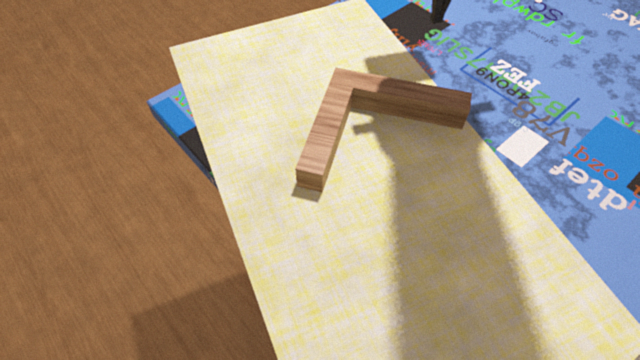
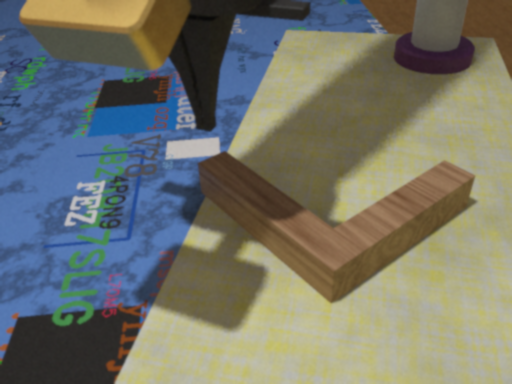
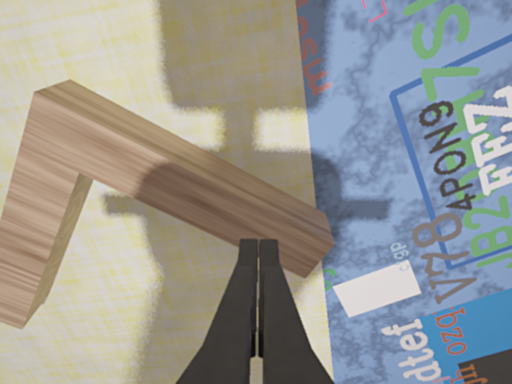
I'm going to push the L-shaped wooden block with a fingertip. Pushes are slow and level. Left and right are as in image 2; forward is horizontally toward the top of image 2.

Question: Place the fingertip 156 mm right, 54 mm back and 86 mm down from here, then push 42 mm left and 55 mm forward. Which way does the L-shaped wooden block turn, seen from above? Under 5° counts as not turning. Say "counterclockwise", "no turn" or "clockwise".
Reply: counterclockwise
